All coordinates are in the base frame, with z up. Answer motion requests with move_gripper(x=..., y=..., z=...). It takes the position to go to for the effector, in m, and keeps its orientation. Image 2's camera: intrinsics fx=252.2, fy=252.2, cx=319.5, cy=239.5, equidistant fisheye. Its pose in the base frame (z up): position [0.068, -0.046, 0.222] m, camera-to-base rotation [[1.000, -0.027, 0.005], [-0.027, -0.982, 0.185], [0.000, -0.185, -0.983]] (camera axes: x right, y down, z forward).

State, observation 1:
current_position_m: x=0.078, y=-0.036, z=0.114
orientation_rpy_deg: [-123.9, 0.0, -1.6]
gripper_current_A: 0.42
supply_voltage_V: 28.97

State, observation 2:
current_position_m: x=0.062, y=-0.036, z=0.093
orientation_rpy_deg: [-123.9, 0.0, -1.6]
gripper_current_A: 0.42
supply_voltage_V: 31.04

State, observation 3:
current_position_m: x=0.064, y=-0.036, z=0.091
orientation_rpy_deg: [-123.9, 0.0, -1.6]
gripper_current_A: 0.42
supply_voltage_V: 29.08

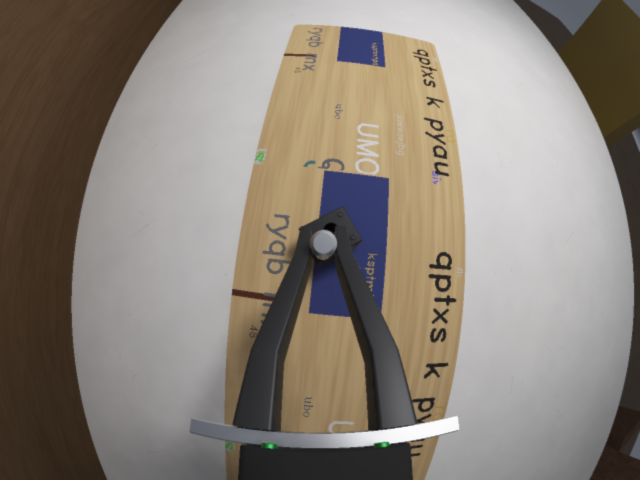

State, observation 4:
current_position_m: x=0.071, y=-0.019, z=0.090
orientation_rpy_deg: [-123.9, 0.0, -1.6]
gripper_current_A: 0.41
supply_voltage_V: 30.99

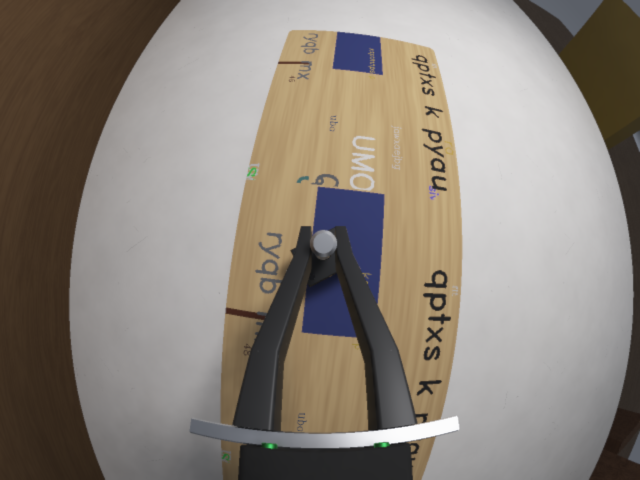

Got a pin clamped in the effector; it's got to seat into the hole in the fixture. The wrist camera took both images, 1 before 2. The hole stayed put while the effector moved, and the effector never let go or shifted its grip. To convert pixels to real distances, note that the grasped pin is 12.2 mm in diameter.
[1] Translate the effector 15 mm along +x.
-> move_gripper(x=0.086, y=-0.019, z=0.090)
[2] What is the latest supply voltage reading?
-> 30.99 V
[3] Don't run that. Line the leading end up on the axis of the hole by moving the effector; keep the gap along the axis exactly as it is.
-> move_gripper(x=0.071, y=-0.018, z=0.090)
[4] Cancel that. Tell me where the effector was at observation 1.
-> x=0.078, y=-0.036, z=0.114
